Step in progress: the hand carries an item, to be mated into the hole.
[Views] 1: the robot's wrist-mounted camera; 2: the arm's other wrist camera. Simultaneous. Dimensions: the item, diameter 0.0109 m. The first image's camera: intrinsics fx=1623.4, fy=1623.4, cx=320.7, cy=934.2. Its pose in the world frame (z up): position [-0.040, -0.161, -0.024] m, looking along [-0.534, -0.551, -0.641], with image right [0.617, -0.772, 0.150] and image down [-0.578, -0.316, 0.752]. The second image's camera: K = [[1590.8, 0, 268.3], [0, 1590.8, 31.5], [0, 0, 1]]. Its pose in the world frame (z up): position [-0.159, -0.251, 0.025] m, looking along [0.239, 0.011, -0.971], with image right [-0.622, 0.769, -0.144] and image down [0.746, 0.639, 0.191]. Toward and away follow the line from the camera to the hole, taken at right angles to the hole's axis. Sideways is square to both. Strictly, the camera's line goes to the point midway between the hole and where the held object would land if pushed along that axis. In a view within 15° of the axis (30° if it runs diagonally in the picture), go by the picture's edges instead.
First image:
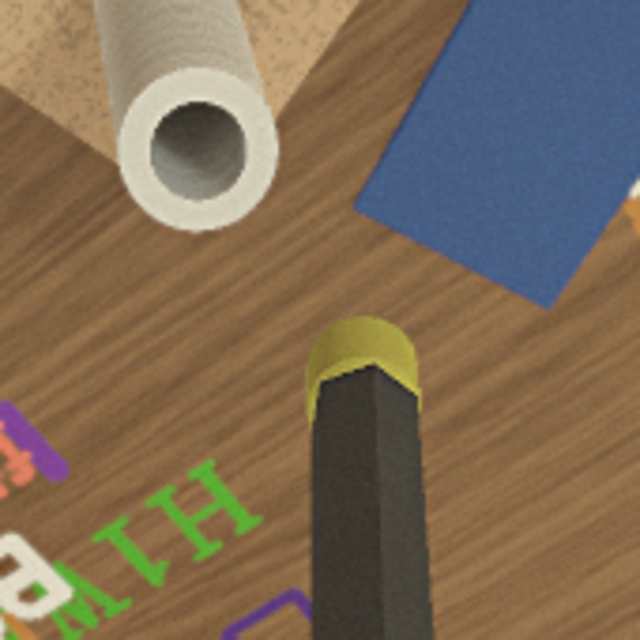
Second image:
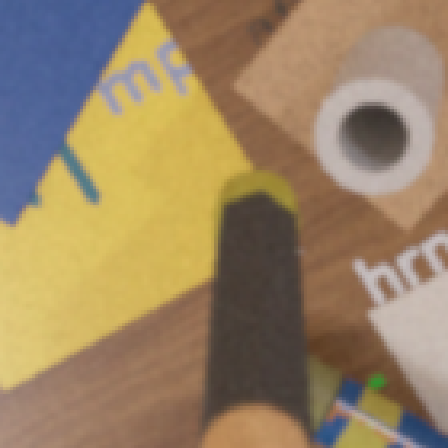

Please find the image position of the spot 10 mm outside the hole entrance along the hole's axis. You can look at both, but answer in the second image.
(368, 154)
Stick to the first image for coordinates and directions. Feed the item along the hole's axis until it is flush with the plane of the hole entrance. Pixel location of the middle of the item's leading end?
(298, 161)
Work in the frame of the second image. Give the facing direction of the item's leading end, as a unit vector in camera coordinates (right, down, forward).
[-0.01, -0.19, 0.98]
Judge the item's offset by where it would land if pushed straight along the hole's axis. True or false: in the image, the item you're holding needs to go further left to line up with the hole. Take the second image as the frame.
False
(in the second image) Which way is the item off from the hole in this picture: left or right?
left
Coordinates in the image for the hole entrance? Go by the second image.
(373, 137)
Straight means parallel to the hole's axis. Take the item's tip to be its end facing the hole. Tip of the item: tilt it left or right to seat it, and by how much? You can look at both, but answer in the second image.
Right by 8°
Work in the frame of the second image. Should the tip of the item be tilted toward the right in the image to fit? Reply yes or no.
yes
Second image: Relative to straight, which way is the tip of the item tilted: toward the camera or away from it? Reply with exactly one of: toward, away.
away
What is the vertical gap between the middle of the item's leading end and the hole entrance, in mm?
45
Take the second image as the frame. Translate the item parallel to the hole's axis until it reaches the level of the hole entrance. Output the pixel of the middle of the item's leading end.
(299, 122)
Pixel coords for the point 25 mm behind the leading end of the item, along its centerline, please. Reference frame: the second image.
(255, 273)
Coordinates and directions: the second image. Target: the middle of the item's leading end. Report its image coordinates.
(255, 207)
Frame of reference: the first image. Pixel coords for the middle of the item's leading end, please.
(362, 362)
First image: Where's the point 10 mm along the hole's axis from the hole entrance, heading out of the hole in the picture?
(207, 191)
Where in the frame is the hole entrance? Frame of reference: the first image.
(198, 152)
